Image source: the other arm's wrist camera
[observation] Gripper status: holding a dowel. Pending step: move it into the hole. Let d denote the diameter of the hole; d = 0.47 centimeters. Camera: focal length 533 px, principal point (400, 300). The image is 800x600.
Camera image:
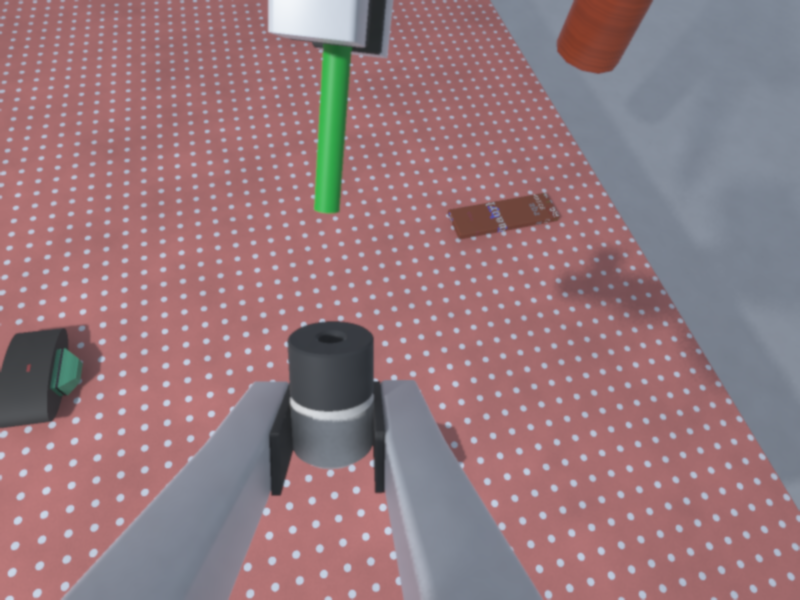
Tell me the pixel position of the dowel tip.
(326, 210)
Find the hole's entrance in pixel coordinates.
(331, 336)
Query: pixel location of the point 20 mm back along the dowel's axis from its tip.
(335, 79)
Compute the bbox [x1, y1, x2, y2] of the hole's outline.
[317, 331, 344, 342]
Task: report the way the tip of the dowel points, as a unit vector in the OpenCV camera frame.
[-0.12, 0.92, 0.37]
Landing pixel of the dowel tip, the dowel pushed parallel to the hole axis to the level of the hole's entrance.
(329, 336)
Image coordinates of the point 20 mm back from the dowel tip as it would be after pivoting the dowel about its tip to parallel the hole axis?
(323, 78)
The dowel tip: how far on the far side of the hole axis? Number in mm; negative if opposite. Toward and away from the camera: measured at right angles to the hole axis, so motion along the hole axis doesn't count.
0.0
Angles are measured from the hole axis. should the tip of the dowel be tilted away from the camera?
no
